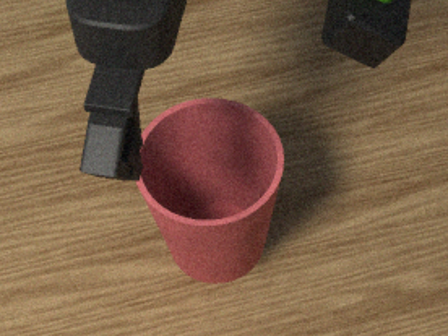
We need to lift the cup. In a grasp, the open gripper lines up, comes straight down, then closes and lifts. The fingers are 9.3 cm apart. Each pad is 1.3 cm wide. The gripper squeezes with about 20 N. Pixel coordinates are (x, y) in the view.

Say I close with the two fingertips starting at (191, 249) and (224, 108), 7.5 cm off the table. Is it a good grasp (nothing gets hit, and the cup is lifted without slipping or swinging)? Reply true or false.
true
